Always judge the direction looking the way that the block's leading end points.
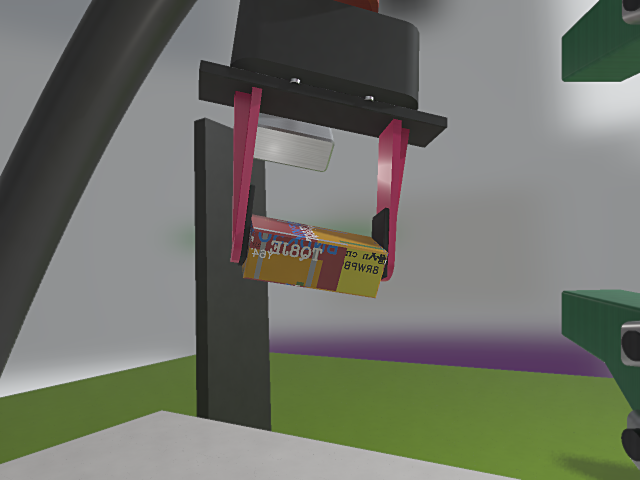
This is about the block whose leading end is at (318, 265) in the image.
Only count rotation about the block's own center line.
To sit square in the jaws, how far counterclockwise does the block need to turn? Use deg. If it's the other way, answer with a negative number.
-1.9
